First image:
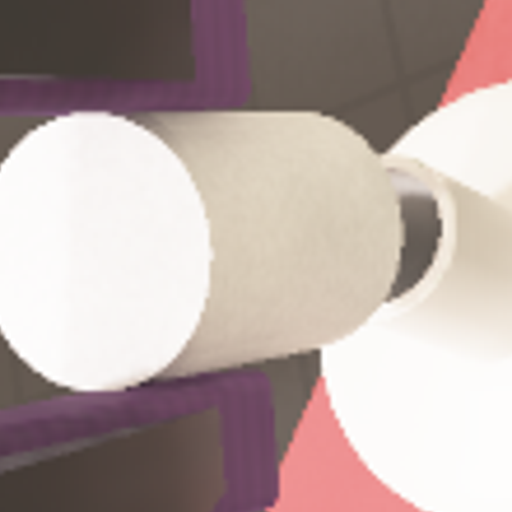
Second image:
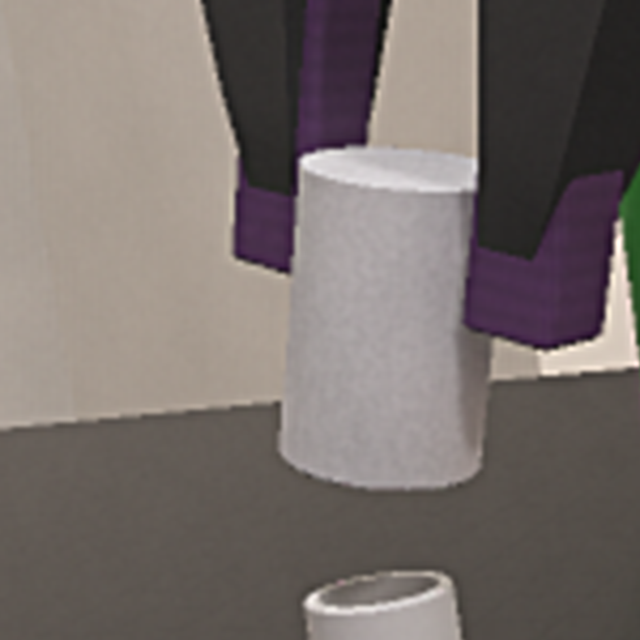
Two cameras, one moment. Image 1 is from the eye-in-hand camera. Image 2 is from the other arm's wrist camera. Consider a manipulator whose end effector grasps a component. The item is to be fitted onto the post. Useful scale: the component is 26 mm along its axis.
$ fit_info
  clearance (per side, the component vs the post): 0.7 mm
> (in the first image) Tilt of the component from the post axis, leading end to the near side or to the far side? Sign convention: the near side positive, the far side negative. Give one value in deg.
-9
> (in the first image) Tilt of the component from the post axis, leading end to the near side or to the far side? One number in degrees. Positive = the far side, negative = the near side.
9
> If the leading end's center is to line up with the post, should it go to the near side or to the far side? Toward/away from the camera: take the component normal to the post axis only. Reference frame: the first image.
far side
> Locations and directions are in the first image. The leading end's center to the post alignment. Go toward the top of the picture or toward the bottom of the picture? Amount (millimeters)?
2.2 mm up
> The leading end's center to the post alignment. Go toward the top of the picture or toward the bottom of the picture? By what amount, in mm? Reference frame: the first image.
2.2 mm up
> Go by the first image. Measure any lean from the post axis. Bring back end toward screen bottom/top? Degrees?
Toward screen top, 15°
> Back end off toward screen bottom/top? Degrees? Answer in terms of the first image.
Toward screen bottom, 15°
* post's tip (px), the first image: (380, 235)
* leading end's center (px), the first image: (298, 230)
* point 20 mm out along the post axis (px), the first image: (241, 171)
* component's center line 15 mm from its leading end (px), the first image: (187, 242)
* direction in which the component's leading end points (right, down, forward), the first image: [0.41, -0.04, 0.91]
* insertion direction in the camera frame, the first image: [0.44, 0.25, 0.86]
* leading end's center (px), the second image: (378, 457)
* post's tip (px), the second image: (377, 590)
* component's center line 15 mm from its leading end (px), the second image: (393, 294)
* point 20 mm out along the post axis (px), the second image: (342, 374)
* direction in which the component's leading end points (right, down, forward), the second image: [-0.05, 0.94, 0.34]
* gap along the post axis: 12.3 mm
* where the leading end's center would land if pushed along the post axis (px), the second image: (400, 590)
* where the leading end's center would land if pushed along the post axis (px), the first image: (380, 266)
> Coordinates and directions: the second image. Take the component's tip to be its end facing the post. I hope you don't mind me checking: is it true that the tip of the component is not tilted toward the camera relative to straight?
Yes
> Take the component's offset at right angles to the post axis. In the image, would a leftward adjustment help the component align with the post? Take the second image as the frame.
Yes
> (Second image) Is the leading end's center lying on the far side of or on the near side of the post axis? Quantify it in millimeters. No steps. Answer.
1.6 mm to the near side
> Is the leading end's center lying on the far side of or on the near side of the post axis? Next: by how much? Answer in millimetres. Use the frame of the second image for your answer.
1.6 mm to the near side
